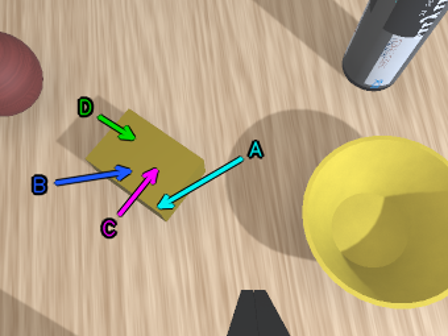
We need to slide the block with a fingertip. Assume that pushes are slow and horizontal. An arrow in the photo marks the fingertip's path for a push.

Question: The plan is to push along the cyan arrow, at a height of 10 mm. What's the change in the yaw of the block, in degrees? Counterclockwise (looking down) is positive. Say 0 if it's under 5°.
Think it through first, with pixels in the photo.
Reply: The push goes from (240, 159) to (160, 206).
In the photo, it goes mostly left.
The center of mass is at (147, 165).
The push's line passes below the center of mass.
Pushing left, below the center of mass, turns it clockwise.
Answer: -17
